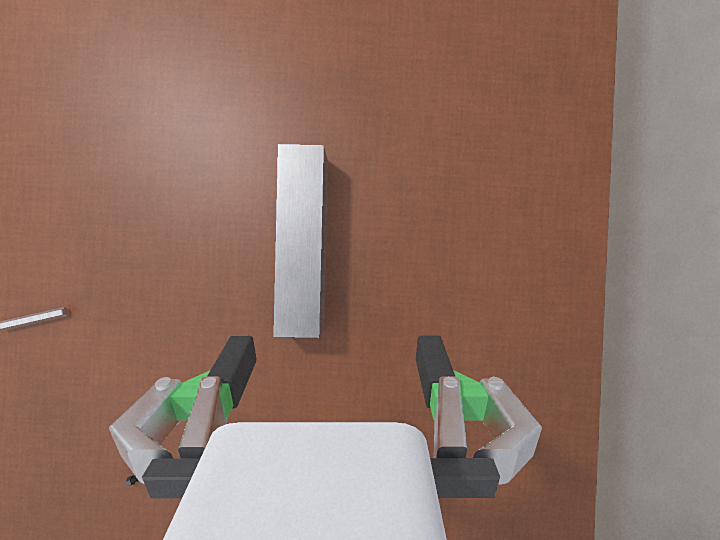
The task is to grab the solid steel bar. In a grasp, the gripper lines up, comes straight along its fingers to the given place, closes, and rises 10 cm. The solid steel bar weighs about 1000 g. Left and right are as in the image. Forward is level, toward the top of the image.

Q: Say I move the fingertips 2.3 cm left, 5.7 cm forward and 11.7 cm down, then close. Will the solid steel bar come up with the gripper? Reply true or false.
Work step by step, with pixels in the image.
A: Open fingertips: [272, 238] and [360, 238]
Their height above the table: 0.8 cm
Way in: clear.
The fingers overlap it by 2.8 cm from their tips.
Width at the pads: 3.1 cm
Once gripped, the pads press on it head-on.
Weight: about 1000 g
Center of mass: [302, 242]
The pads can hold that.
Answer: true

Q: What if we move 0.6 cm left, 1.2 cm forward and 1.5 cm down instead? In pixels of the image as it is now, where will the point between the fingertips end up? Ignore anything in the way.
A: [325, 316]

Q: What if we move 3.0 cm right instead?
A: [408, 348]

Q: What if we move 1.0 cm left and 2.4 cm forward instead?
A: [311, 291]

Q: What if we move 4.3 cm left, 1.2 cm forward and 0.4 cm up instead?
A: [227, 321]

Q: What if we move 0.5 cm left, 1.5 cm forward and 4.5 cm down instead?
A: [332, 301]

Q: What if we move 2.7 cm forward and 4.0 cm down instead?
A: [341, 280]

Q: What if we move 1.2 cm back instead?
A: [335, 378]

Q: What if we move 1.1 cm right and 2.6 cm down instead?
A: [362, 336]
